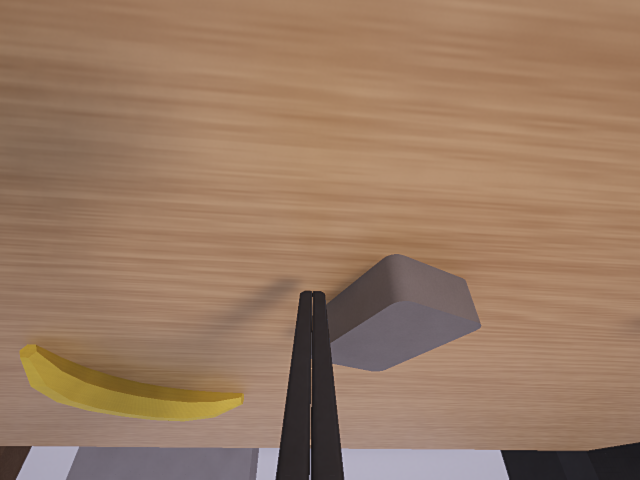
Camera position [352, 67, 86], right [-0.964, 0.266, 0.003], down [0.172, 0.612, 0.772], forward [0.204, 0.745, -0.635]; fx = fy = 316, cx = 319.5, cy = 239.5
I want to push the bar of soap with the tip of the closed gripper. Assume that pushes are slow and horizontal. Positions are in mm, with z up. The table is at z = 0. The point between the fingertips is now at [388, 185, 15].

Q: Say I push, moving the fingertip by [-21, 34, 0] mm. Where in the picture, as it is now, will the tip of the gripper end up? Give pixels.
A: [370, 320]

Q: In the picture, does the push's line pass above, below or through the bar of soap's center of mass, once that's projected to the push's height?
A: Through it

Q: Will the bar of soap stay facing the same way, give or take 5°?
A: Yes.
